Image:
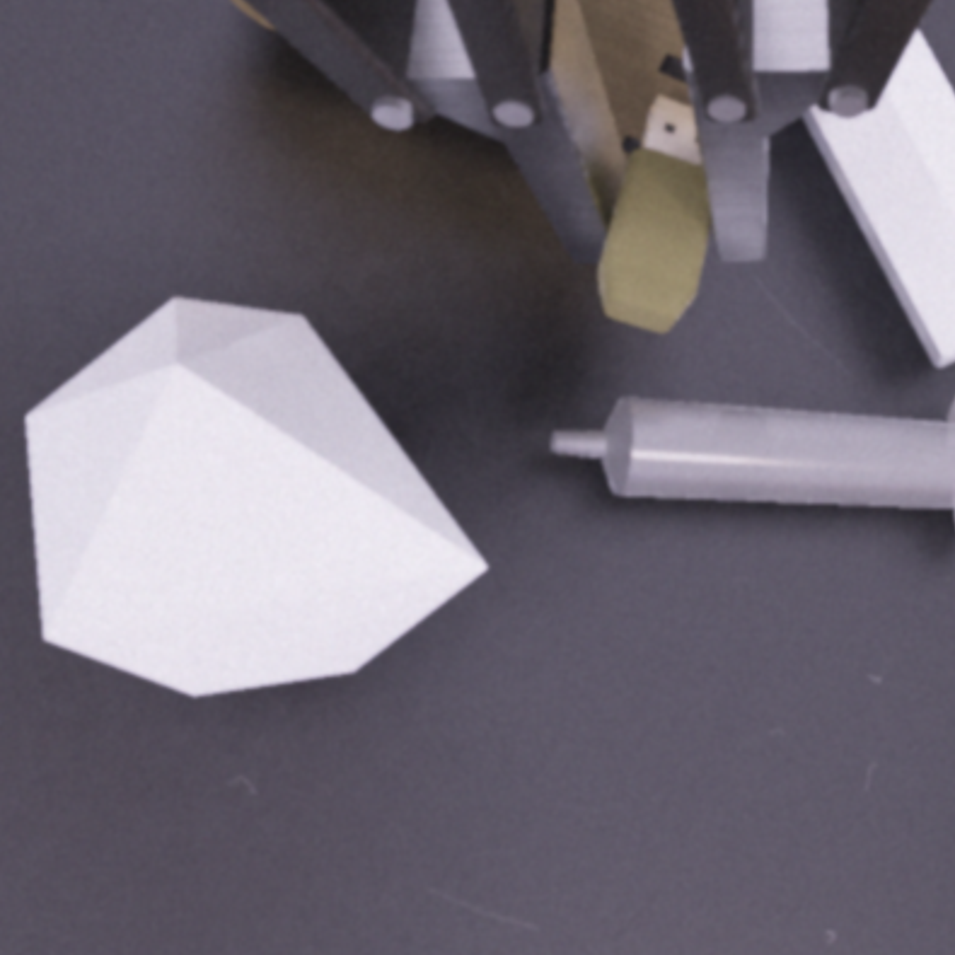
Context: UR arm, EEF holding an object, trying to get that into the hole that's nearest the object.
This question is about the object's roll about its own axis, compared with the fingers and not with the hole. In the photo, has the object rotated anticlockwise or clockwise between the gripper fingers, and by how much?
It has rotated 23.0° clockwise between the fingers.

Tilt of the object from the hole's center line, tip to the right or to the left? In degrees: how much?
0.0°

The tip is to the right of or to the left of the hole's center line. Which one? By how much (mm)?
right, 0.1 mm

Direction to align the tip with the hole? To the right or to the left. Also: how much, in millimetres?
left, 0.1 mm

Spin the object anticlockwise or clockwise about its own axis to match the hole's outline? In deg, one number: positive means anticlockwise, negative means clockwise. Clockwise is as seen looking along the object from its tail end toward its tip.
-2.4

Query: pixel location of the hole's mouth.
[696, 76]

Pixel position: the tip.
[687, 114]

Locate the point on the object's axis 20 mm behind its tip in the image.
[664, 212]

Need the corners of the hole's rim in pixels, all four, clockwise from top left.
[667, 54], [734, 82], [724, 98], [659, 70]

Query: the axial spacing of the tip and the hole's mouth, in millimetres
8.2 mm

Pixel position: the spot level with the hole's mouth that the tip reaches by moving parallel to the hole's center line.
[697, 76]

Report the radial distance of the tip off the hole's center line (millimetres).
0.1 mm
